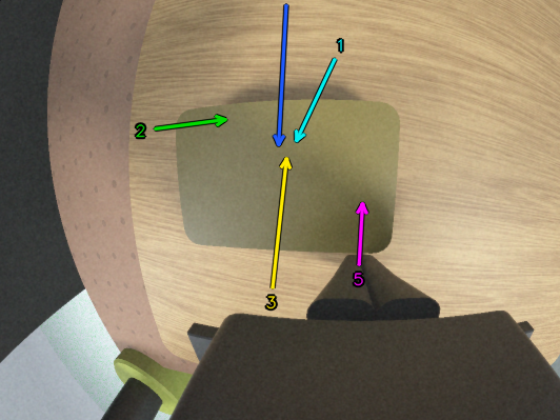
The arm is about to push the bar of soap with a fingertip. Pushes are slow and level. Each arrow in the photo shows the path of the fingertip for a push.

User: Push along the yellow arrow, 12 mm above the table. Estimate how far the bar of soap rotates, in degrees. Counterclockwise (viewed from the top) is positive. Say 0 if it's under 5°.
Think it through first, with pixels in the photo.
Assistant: The push goes from [272, 287] to [286, 158].
In the photo, it goes mostly up.
The center of mass is at [283, 174].
The push's line passes through the center of mass.
Pushing up, through the center of mass, slides it with almost no turn.
Answer: 0
